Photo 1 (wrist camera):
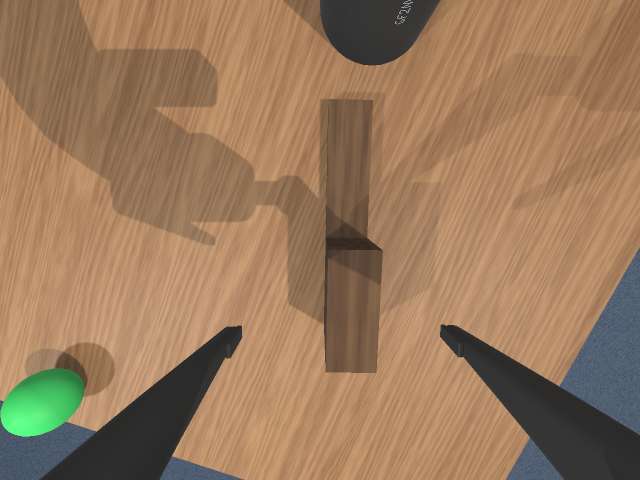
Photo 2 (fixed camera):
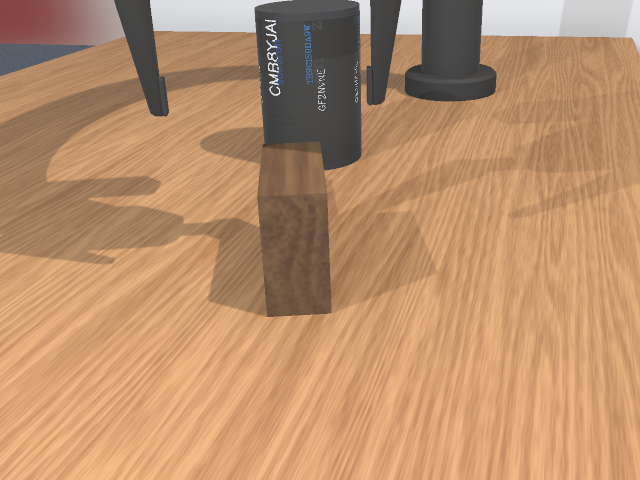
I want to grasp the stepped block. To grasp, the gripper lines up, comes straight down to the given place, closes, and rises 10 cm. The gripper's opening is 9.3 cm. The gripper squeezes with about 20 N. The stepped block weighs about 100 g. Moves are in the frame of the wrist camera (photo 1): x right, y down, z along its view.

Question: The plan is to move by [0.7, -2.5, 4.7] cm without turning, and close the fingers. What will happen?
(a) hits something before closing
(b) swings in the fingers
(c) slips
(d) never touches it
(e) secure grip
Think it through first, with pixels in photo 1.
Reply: Open fingertips: [274, 267] and [417, 267]
Their height above the table: 3.8 cm
Way in: clear.
The fingers overlap it by 2.3 cm from their tips.
Width at the pads: 2.9 cm
Once gripped, the pads press on it head-on.
Weight: about 100 g
Center of mass: [347, 268], 0.4 cm horizontally from the middle of where it's gripped
The pads can hold that.
Answer: e

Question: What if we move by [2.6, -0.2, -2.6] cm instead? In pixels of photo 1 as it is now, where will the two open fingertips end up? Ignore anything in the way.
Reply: [291, 349] and [541, 348]

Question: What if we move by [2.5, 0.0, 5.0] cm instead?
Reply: [303, 305] and [444, 304]

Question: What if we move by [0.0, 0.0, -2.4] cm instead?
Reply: [223, 352] and [468, 351]

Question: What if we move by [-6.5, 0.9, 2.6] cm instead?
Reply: [141, 331] and [305, 331]
